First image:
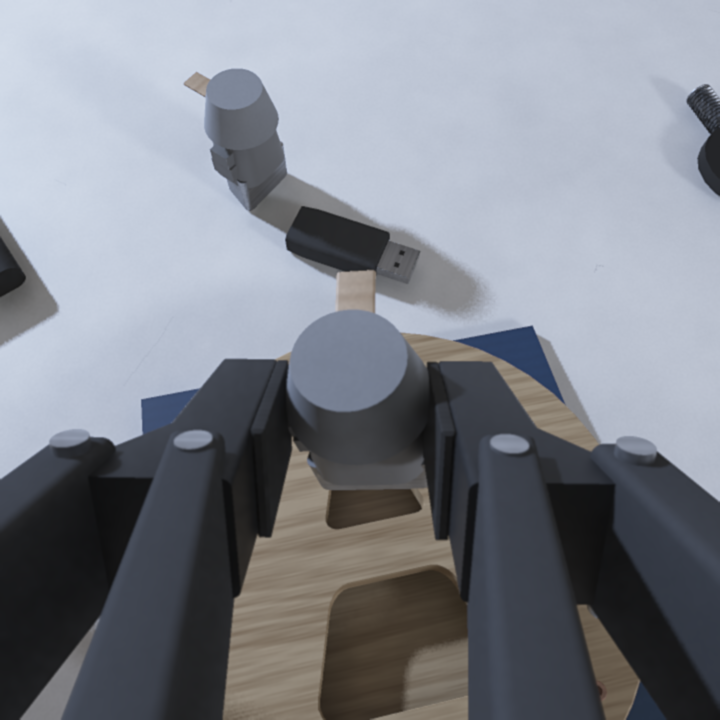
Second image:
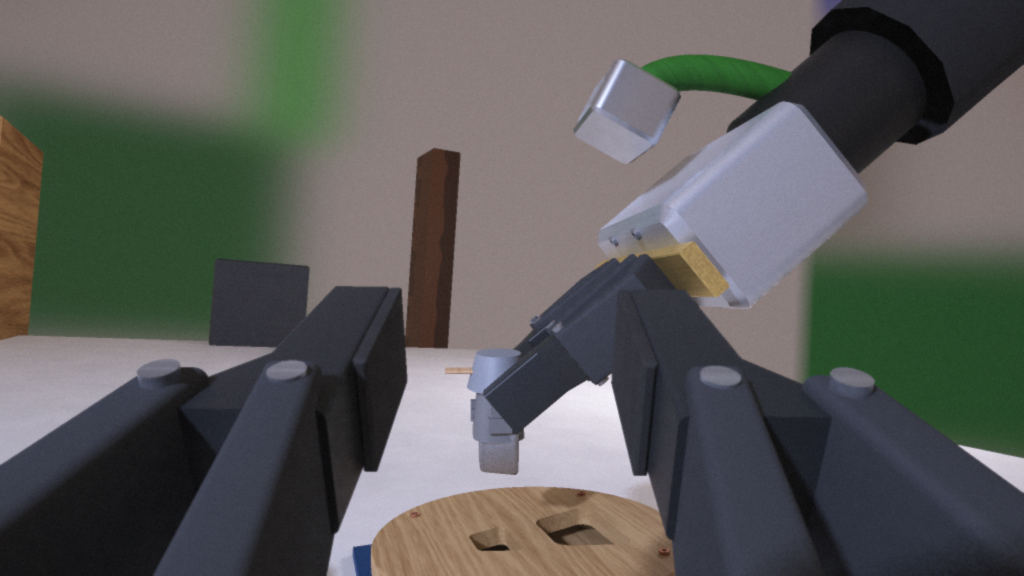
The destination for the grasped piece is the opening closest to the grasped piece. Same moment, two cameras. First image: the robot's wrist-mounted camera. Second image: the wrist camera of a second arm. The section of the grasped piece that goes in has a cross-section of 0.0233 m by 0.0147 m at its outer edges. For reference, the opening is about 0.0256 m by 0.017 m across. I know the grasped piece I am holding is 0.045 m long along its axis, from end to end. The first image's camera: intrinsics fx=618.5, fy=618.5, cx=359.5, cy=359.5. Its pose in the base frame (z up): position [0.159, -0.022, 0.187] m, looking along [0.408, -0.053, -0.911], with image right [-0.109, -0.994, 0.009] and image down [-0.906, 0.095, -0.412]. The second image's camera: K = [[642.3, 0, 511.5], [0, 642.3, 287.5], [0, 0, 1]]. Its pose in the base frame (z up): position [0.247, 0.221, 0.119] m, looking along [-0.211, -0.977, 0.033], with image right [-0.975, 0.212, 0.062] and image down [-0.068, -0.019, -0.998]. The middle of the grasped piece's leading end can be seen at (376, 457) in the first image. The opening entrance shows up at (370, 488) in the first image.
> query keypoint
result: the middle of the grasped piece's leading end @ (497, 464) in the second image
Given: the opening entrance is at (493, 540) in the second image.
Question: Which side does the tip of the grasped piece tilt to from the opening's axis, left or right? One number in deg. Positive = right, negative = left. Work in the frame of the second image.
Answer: -2
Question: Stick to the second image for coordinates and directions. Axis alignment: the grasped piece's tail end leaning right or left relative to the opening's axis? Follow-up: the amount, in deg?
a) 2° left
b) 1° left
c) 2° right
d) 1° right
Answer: c
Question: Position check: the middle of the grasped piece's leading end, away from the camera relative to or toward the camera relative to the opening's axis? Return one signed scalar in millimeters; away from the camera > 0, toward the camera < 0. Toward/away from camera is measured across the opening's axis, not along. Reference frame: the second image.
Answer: 1
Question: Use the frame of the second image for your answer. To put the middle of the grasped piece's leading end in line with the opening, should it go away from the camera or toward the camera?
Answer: Toward
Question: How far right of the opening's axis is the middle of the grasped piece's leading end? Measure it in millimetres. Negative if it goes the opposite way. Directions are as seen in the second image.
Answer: 2
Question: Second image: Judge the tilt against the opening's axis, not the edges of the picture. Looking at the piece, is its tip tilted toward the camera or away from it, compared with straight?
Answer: away
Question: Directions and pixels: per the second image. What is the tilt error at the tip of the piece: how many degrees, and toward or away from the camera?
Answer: 6° away from the camera
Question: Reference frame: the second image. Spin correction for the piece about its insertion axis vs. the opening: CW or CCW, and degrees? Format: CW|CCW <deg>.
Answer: CCW 13
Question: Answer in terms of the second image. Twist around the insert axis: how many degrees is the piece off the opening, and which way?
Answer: 13°, clockwise
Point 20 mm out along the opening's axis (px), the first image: (370, 462)
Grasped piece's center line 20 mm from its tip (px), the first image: (366, 421)
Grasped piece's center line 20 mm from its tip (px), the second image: (498, 415)
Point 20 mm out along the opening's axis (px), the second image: (492, 489)
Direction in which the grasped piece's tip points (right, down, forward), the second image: [-0.01, 0.99, 0.10]
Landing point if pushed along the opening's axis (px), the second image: (499, 538)
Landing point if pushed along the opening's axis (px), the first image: (374, 497)
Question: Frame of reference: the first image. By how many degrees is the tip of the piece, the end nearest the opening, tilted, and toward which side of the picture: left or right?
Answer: 6° to the right
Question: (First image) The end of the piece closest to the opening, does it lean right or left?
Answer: It leans right.
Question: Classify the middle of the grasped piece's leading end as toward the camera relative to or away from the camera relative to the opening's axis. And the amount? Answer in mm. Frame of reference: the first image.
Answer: Toward, 2 mm
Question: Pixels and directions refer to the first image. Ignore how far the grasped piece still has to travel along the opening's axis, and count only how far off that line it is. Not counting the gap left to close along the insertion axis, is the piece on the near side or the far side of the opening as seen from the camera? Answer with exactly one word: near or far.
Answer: near
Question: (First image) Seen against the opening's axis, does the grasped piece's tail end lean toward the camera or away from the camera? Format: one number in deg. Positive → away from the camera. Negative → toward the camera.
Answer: -1
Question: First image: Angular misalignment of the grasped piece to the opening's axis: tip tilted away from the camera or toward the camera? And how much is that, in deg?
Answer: Away, 1°
